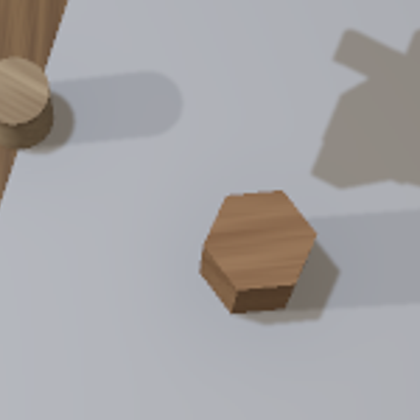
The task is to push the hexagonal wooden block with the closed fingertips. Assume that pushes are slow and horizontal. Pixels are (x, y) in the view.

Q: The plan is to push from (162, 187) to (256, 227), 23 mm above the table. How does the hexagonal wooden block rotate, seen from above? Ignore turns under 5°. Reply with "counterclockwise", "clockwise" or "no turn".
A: clockwise
